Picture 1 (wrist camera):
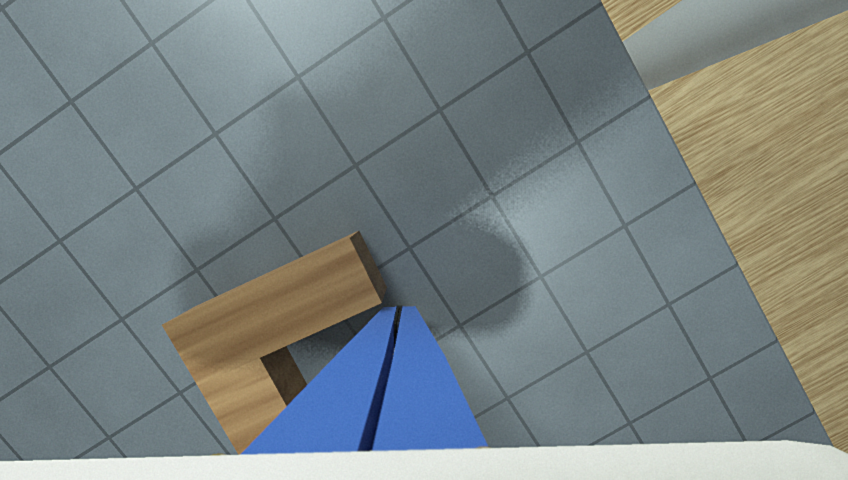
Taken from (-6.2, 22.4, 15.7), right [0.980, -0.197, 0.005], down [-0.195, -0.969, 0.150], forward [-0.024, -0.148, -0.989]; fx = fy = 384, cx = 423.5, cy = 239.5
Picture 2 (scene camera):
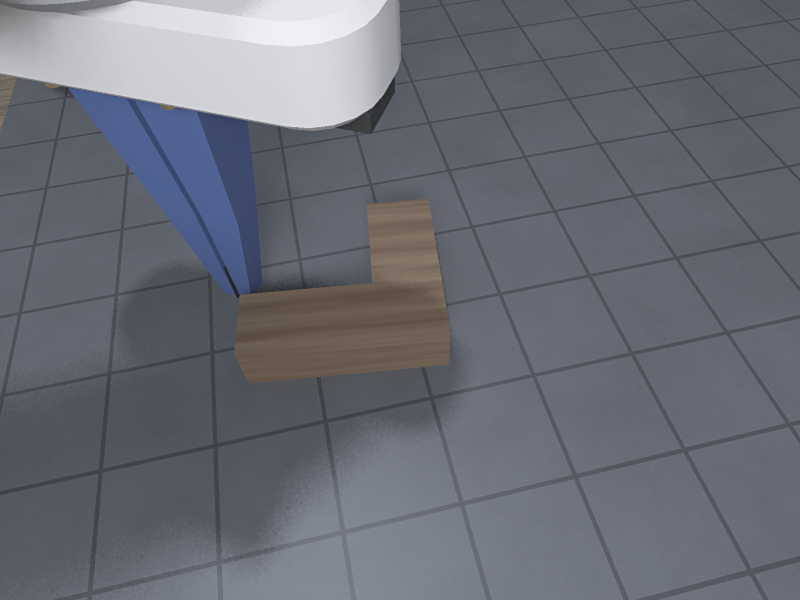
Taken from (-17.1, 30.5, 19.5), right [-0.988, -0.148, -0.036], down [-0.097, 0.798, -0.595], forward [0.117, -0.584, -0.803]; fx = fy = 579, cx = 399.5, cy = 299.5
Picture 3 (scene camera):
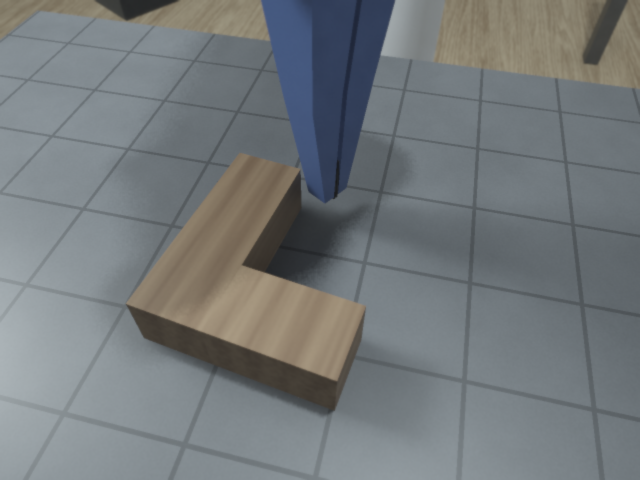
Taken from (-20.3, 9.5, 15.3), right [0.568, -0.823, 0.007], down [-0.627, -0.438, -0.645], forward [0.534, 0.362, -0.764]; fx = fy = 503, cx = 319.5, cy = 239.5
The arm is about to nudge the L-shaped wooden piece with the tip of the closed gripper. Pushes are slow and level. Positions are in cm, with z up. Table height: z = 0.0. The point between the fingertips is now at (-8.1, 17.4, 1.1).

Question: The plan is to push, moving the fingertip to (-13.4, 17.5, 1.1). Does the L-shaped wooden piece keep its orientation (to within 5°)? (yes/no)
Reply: no
